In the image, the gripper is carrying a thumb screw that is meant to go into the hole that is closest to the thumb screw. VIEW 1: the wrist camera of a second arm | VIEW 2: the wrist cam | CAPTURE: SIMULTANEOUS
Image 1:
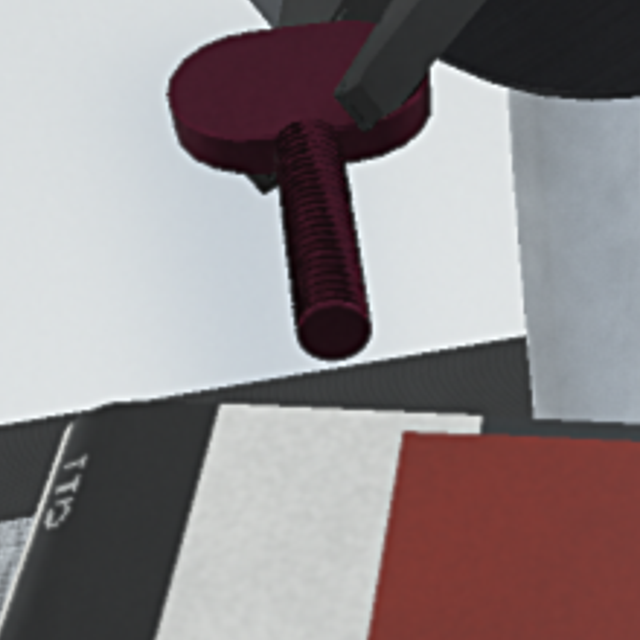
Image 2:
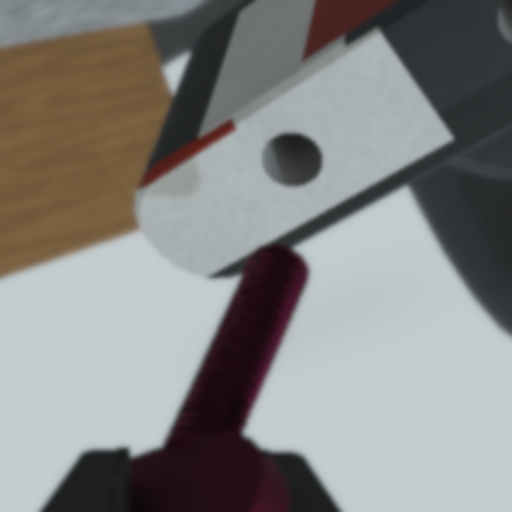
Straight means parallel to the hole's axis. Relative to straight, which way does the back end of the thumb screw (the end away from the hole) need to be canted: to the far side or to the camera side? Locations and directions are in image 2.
Camera side
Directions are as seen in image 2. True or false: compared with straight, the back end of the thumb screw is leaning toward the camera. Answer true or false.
false
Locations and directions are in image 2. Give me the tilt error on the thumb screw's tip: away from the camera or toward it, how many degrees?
Toward the camera, 10°
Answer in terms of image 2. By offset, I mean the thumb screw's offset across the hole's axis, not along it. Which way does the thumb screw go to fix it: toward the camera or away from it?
Toward the camera, 3.4 mm.
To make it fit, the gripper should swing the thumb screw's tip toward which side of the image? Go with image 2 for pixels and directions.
Left
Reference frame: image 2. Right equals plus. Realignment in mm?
-0.9 mm
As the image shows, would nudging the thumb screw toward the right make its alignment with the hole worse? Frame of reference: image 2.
Yes
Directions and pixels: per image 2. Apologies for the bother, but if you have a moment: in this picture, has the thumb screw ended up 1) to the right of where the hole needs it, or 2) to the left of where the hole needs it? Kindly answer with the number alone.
1
